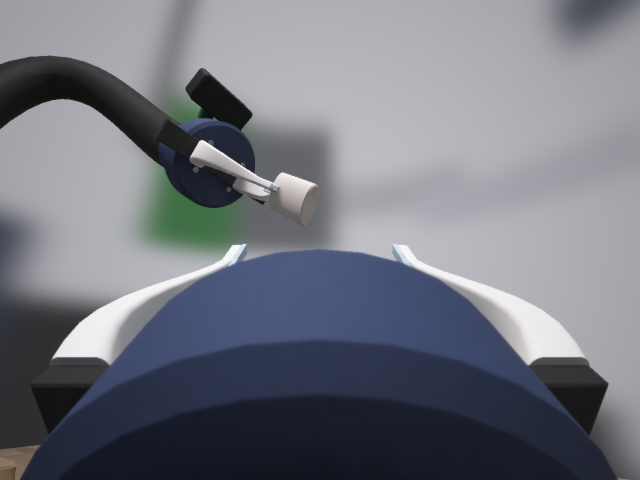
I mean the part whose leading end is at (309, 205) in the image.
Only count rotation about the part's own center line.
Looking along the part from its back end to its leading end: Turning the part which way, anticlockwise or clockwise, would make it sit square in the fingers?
anticlockwise
